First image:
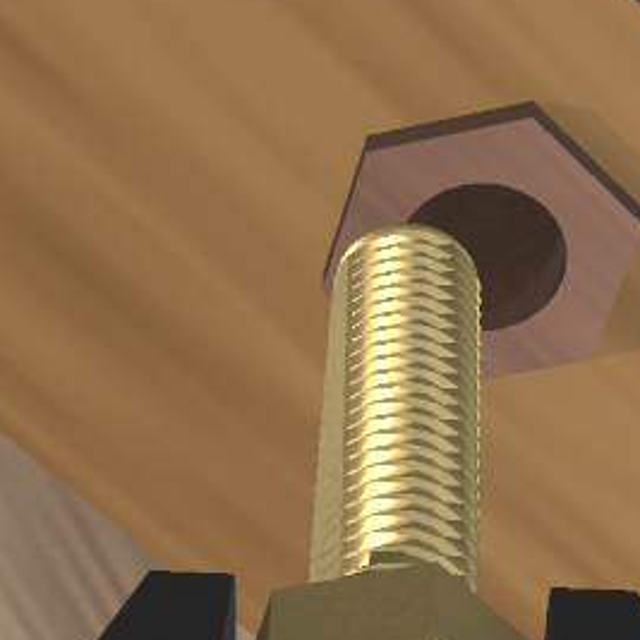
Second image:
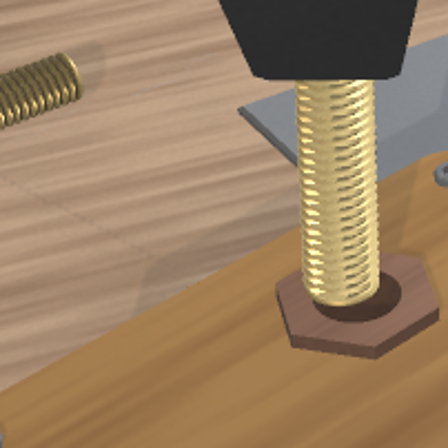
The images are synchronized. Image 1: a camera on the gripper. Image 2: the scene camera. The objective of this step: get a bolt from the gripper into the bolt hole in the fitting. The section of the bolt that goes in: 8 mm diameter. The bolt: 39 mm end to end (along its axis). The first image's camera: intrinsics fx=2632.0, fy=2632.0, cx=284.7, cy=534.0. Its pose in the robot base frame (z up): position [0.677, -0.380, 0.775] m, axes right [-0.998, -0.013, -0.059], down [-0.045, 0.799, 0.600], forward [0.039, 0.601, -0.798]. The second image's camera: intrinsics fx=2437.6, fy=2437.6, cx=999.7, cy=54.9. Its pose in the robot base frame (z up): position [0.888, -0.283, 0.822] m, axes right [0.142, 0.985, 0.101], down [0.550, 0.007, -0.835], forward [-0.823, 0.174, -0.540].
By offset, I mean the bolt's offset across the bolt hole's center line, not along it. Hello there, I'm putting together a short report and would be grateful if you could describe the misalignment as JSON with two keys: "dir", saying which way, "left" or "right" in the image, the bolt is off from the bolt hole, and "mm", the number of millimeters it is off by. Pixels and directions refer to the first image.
{"dir": "left", "mm": 4.0}
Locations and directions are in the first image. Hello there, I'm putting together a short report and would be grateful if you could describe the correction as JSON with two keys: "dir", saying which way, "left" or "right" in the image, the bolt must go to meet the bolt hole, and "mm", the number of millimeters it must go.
{"dir": "right", "mm": 4.0}
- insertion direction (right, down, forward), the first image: [0.06, -0.60, 0.80]
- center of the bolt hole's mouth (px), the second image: [357, 295]
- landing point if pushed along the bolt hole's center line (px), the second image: [343, 319]
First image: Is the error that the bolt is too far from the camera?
No
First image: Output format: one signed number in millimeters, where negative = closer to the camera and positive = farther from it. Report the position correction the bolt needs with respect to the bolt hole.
1.3
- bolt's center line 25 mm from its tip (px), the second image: [334, 91]
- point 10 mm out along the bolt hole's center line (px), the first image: [481, 357]
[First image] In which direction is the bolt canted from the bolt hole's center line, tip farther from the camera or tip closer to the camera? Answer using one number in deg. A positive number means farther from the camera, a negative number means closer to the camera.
-1
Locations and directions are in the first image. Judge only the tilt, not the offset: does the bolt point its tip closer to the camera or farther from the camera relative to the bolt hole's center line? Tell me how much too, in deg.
closer, 1°
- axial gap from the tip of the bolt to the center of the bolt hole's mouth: 4.7 mm
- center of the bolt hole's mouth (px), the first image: [481, 258]
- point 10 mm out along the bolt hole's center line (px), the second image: [353, 222]
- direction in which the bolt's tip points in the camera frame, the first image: [0.06, -0.61, 0.79]
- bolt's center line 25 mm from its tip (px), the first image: [393, 572]
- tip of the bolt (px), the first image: [406, 282]
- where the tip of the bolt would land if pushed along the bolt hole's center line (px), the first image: [408, 237]
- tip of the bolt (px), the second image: [341, 285]
